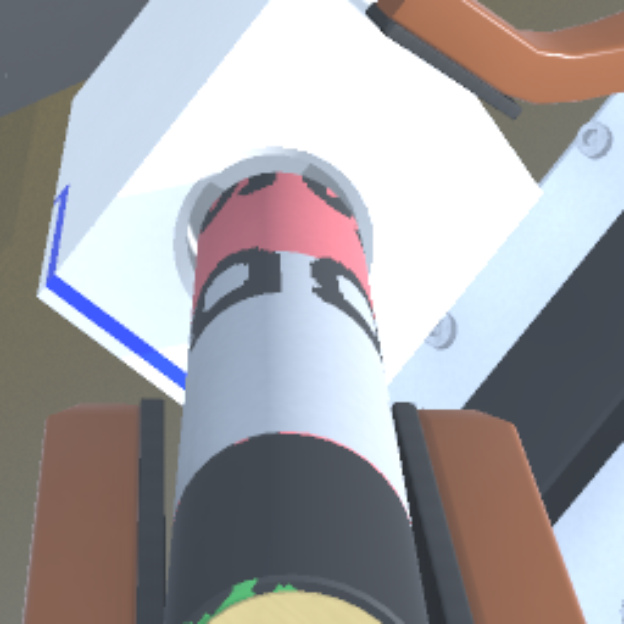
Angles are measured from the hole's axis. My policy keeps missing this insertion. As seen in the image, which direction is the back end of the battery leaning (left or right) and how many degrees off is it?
Left, 4 degrees
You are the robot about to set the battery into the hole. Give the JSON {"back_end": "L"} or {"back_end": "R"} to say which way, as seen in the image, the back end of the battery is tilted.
{"back_end": "L"}
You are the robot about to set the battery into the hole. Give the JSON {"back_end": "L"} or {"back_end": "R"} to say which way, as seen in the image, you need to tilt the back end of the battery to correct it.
{"back_end": "R"}
